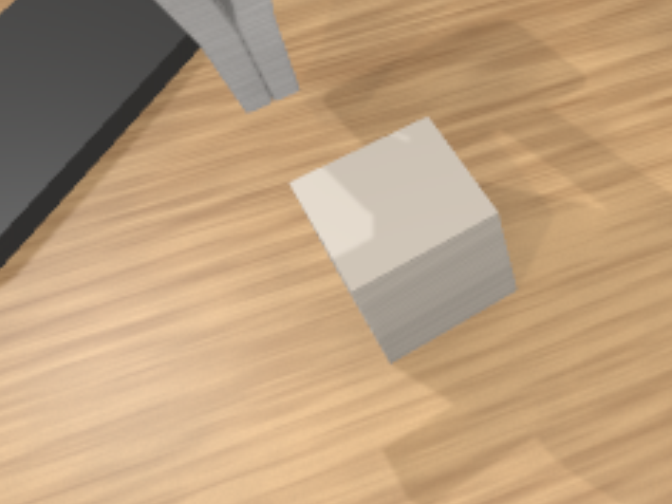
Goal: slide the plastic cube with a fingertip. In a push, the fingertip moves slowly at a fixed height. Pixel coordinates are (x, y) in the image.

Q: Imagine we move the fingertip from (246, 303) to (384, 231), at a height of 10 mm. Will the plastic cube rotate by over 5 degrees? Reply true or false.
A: true
